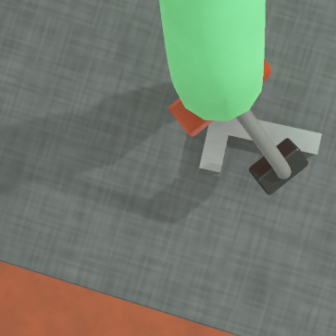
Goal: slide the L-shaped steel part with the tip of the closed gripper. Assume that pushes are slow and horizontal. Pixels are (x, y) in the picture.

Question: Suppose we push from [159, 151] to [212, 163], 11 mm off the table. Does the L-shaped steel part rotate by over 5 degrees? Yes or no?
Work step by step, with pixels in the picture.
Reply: In the picture, it goes mostly right.
The center of mass is at [251, 137].
The push's line passes below the center of mass.
Pushing right, below the center of mass, turns it counterclockwise.
Answer: Yes
